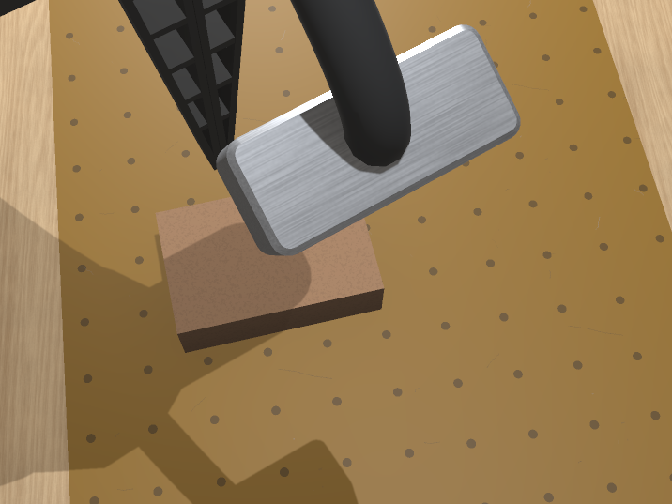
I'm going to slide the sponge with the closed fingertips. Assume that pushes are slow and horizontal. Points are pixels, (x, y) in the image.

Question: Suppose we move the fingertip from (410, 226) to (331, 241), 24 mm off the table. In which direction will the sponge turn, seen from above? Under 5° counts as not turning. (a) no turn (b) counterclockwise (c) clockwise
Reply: a
